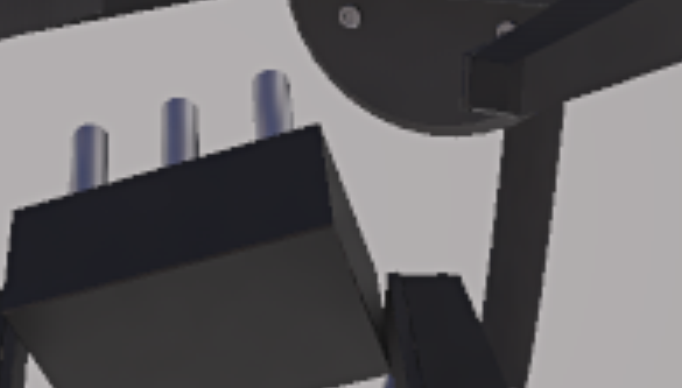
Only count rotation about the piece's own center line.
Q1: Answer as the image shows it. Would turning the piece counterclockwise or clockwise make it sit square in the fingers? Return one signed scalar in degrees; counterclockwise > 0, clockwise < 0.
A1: -18.0

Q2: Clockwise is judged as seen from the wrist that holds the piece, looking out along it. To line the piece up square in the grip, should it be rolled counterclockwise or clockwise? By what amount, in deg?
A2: Clockwise, 18.0 degrees

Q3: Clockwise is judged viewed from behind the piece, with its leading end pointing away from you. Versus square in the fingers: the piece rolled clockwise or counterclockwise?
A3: Counterclockwise
